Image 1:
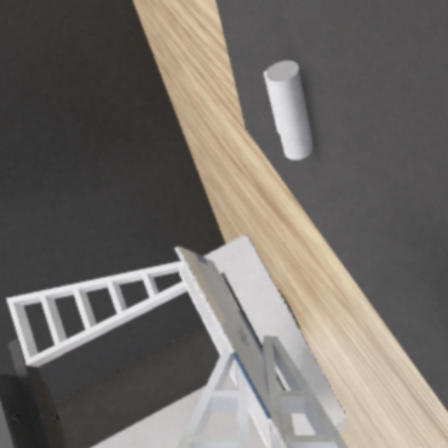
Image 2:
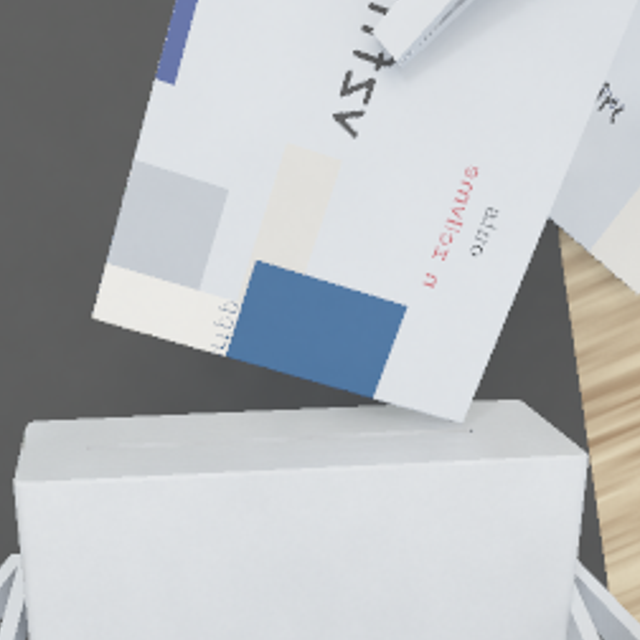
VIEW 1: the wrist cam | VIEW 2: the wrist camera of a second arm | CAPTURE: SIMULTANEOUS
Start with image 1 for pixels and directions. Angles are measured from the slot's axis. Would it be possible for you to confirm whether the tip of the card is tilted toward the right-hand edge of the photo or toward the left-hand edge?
It is tilted toward the left-hand edge.
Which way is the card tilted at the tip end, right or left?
Left
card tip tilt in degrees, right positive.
-6
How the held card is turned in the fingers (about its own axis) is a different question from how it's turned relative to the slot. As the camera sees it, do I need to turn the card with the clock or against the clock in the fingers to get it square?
with
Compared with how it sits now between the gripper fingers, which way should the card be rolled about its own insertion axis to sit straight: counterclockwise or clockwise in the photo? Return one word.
clockwise
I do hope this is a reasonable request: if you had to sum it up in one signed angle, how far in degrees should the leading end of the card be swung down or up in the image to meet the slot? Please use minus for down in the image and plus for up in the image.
-17°
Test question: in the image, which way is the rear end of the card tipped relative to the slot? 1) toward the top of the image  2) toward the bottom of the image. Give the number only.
2
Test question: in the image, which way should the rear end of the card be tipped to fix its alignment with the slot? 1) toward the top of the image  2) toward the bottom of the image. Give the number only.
1
